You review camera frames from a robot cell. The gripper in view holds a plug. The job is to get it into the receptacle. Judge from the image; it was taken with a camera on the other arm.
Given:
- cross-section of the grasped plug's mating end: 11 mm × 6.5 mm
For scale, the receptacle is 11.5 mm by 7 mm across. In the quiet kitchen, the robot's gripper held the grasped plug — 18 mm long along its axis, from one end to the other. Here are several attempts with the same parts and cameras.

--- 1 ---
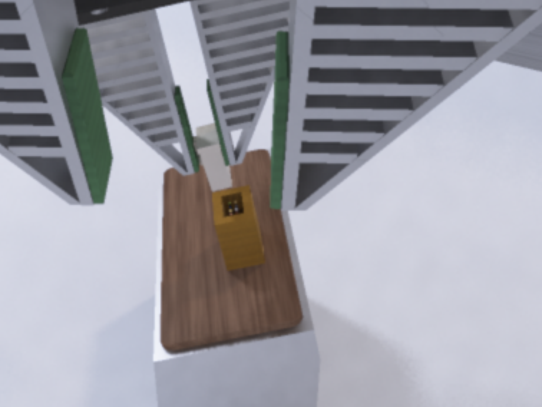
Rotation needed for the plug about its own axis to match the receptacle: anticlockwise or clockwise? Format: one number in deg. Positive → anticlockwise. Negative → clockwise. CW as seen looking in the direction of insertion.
0
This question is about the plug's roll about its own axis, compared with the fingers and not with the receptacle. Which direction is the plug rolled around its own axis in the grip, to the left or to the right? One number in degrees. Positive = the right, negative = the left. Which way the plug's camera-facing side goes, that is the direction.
0
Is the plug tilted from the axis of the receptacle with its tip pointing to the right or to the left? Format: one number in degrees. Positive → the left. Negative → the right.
-2
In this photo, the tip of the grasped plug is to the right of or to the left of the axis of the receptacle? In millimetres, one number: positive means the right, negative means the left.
-1.4

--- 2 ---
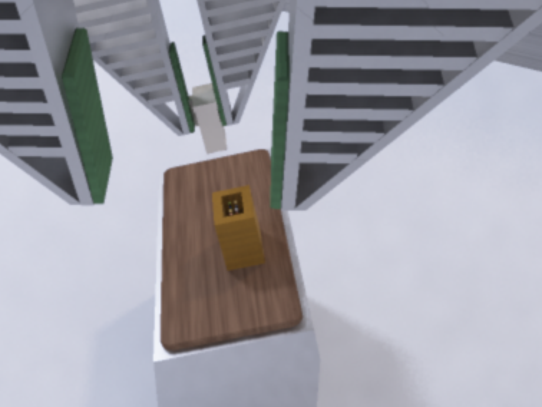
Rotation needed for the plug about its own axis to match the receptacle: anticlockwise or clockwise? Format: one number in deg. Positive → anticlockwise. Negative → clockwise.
0
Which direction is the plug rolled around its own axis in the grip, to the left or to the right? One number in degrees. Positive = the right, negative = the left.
0
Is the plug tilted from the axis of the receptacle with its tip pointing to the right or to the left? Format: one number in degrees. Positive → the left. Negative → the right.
0
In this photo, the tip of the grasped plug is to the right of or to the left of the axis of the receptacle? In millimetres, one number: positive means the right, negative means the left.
0.0

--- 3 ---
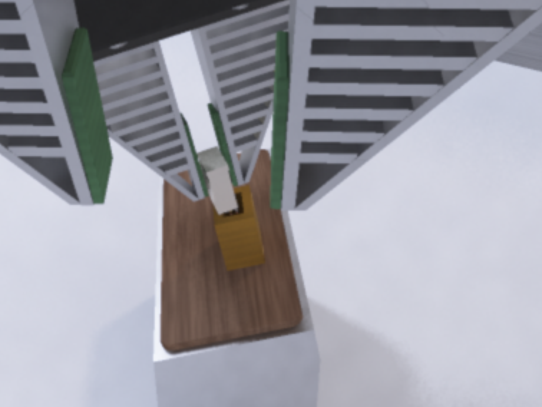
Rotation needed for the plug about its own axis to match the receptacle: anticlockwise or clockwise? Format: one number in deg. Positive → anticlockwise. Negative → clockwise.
-13
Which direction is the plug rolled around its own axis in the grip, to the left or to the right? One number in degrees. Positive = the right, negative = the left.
0
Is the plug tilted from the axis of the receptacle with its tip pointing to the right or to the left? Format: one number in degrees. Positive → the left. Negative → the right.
0
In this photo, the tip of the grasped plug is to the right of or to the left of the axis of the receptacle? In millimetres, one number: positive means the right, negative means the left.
-2.6

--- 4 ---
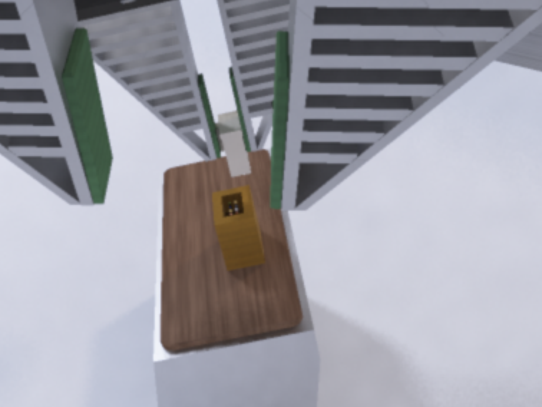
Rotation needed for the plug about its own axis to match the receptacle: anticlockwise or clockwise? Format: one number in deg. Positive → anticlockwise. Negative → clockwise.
0
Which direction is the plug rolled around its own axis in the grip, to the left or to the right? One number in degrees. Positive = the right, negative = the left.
0
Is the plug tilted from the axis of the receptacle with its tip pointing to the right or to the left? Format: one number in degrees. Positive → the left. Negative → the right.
0
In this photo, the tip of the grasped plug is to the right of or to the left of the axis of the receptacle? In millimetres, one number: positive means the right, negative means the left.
5.5

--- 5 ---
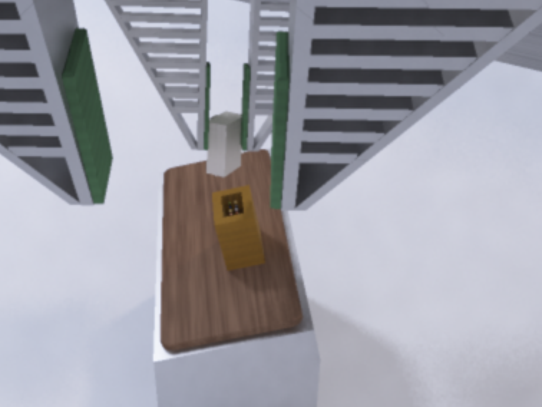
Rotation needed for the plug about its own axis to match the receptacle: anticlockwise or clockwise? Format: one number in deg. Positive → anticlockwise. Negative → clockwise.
31
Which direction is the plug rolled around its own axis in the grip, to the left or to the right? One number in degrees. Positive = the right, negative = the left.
-31
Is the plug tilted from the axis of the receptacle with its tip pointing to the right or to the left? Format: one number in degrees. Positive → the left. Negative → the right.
16
